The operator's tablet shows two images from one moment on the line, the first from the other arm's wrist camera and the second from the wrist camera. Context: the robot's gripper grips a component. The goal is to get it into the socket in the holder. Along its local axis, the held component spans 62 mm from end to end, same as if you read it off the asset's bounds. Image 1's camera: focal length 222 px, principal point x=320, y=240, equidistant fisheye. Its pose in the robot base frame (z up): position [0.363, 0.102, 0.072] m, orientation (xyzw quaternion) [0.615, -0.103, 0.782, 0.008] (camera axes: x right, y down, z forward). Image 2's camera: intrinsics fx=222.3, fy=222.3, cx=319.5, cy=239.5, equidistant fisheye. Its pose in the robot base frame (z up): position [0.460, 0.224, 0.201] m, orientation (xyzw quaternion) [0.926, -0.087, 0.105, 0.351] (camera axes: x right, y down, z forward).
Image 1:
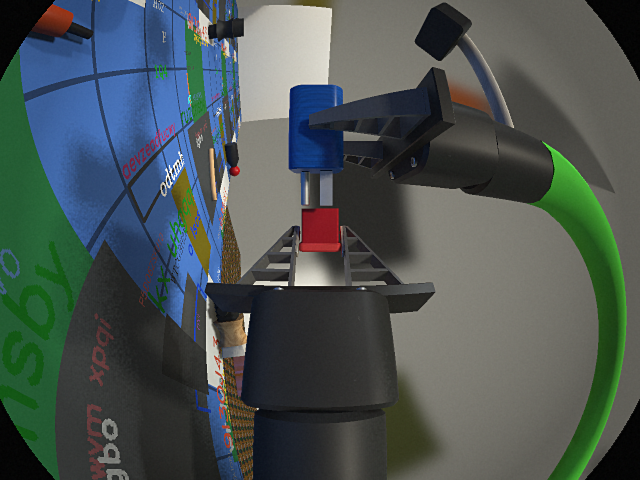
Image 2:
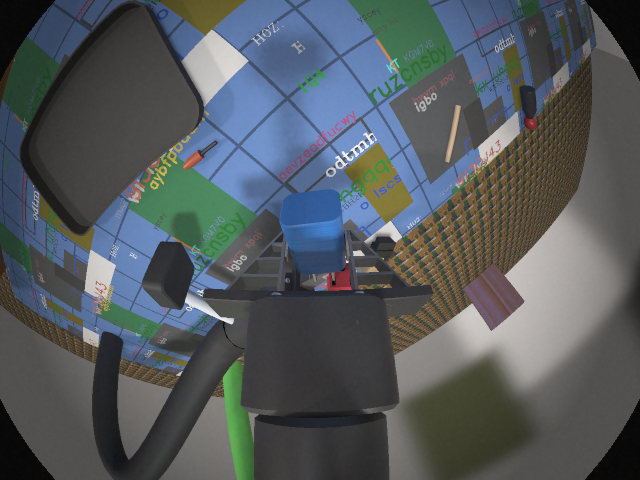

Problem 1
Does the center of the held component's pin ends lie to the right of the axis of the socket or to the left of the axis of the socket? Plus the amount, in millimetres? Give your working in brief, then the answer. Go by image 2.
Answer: Leading end at x=324, y=271, socket at x=342, y=274
Gap along the axis ≈ 1.5 mm
Pushed straight in, it lands at x=324, y=272
Its miss has a component of 17.9 px left
Scale that way ≈ 1.38 px/mm
Offset = 17.9 / 1.38 = 13.0 mm
Answer: left, 13.0 mm
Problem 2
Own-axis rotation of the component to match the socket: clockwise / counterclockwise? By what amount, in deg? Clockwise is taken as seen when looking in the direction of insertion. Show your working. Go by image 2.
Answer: Across its leading end, its midline runs from x=314, y=272 to x=334, y=270
Matched to the socket, that would run from x=314, y=272 to x=334, y=270
So it's rolled about 0°
Answer: 0°
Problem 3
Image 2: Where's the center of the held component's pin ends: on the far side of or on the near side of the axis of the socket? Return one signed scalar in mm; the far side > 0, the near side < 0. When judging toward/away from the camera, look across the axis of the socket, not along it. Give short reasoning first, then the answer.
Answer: Image 2: leading end at x=324, y=271, socket at x=342, y=274
Image 1: leading end at x=316, y=205, socket at x=320, y=209
Let g be the gap along the axis, d the offset away from image 2's camera, and s the offset to the right in image 2
s ≈ -13.0 mm
In image 2 it looks 0.2 mm out along the axis: 0.54 g + 0.84 d + 0.06 s = 0.2
In image 1 it looks 2.2 mm out along the axis: 1.0 g - 0.01 d - 0.05 s = 2.2
Solving: g = 1.6 mm, d = 0.2 mm
Answer: 0.2
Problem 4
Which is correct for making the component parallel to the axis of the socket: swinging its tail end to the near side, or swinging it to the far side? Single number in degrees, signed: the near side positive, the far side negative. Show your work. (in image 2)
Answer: Leading end at x=324, y=271
50 mm back along its center line: x=313, y=222
If it were straight, that would be at x=325, y=221
The difference has a component of 1.2 px to the near side
At about 1.27 px/mm, that's 1.2 / 1.27 = 0.9 mm
Its tail end leans asin(0.9 / 50) = 1° that way, so its leading end points to the far side
Answer: -1
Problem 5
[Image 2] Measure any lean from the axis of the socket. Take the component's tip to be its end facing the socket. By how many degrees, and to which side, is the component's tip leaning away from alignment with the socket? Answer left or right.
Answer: 8 degrees, right
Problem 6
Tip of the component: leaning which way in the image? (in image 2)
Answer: Right
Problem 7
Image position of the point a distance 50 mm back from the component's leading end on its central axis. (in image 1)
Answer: x=316, y=115
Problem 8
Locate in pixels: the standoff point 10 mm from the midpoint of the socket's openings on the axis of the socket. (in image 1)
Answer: x=320, y=192
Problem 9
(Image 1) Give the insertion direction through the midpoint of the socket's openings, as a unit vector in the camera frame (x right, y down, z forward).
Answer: [0.00, 1.00, 0.09]
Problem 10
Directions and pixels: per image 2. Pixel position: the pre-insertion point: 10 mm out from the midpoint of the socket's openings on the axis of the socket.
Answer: x=343, y=266
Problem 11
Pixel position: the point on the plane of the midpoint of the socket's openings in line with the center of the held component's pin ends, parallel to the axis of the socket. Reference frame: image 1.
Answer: x=316, y=208
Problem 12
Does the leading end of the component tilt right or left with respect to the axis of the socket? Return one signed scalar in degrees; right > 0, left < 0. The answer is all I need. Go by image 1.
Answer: 0
